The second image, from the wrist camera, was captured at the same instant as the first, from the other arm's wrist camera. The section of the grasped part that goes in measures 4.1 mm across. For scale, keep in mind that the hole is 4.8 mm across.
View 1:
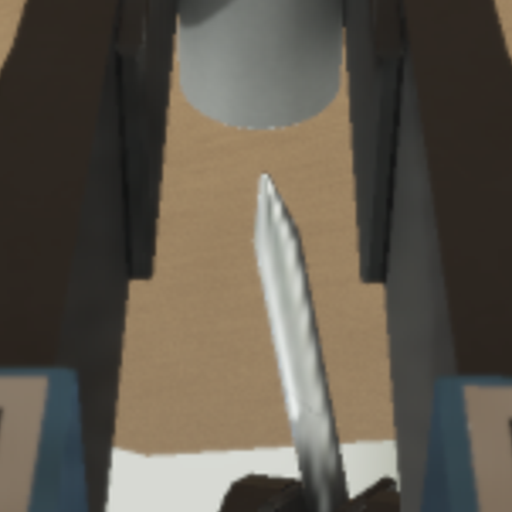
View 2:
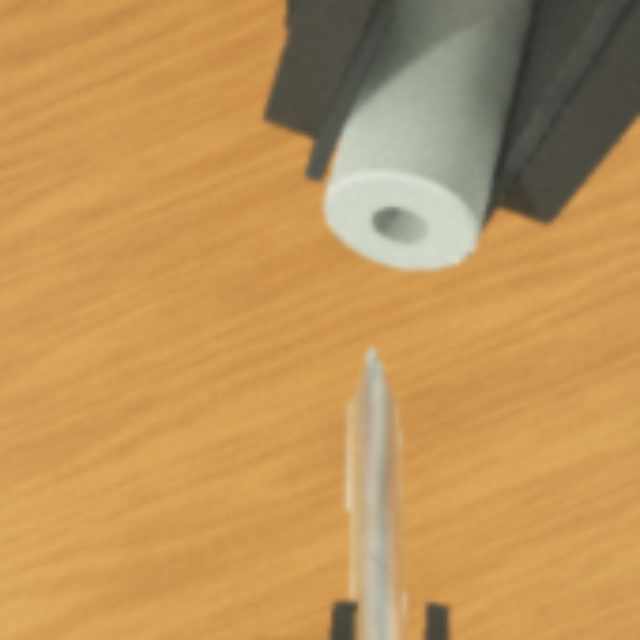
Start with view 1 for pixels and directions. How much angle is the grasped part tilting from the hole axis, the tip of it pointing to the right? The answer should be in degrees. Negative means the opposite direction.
-10
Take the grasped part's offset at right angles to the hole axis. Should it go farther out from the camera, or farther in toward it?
Farther in toward the camera, 1 mm.
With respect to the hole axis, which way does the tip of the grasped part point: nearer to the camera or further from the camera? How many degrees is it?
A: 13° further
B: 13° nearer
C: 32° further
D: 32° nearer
A
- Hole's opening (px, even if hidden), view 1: [259, 80]
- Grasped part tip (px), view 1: [264, 172]
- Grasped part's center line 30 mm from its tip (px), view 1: [321, 468]
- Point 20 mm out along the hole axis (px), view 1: [258, 265]
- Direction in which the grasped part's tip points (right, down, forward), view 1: [-0.18, -0.94, -0.29]
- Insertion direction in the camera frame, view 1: [0.00, -0.86, -0.51]
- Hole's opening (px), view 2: [399, 225]
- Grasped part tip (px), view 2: [371, 350]
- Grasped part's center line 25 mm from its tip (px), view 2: [378, 620]
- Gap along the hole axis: 11 mm
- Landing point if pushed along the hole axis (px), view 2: [400, 236]
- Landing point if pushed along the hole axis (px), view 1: [265, 69]
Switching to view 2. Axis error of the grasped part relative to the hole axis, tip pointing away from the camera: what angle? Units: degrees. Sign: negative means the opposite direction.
12
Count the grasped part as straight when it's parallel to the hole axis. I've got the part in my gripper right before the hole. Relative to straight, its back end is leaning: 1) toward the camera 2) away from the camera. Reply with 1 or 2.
1
